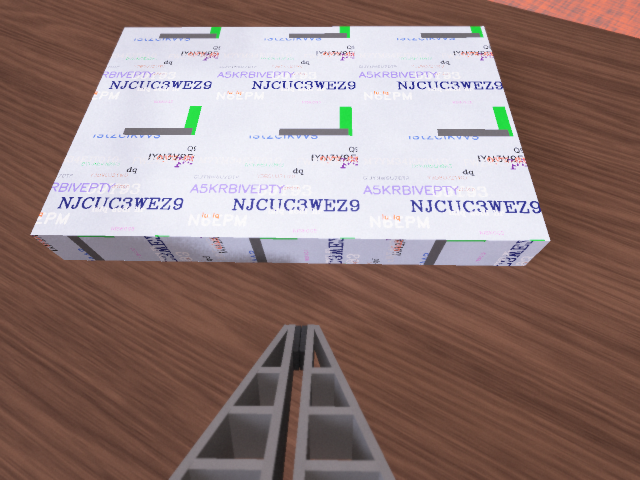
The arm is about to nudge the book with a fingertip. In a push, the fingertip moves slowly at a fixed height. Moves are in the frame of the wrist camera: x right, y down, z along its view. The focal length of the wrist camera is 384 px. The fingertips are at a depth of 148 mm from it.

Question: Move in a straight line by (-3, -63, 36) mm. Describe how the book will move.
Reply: It slides along with almost no turn.
